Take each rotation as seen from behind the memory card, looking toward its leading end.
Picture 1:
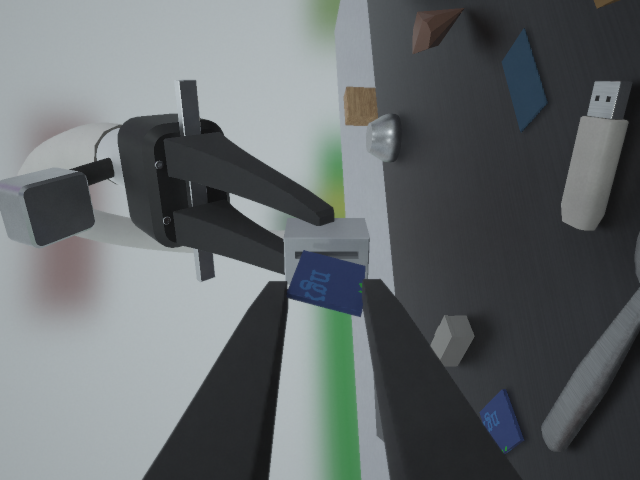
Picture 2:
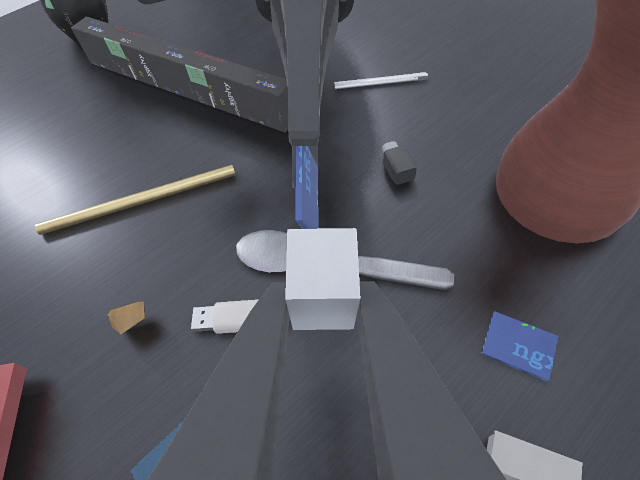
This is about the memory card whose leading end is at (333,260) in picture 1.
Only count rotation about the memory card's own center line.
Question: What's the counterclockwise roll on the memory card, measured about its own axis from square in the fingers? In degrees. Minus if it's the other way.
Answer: -13.9
